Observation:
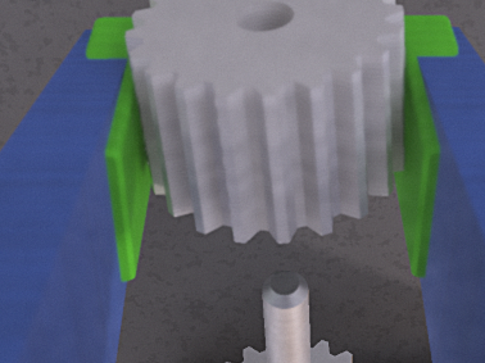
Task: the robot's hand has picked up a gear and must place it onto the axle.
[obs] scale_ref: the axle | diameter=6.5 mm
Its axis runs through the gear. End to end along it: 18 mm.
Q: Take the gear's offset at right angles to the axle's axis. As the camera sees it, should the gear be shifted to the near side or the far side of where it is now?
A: the far side
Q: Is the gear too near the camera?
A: Yes
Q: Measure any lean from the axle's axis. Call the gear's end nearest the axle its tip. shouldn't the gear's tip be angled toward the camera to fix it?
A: no
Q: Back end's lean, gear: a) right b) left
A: b
